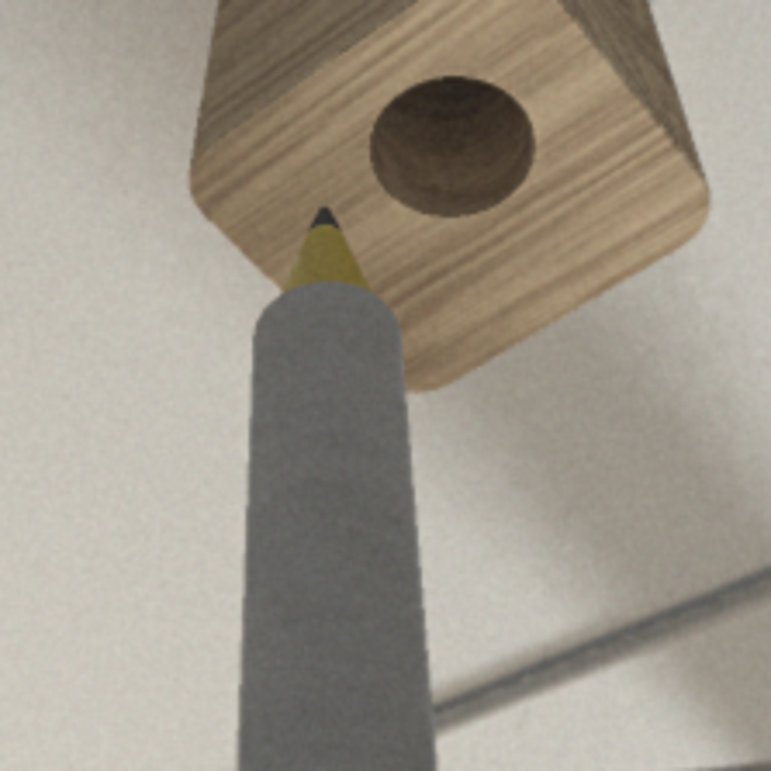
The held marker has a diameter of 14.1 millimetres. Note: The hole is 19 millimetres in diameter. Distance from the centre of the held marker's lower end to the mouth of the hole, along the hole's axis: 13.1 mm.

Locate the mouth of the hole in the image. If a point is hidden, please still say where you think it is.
(452, 148)
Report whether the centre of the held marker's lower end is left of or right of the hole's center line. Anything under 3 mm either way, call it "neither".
Left
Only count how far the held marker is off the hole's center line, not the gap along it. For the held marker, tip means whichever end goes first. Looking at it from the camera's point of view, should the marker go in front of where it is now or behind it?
behind
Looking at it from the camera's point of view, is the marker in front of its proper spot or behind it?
front
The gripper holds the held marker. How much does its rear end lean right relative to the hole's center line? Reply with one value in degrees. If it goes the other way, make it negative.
2
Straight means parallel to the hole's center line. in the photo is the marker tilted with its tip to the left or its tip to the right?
left
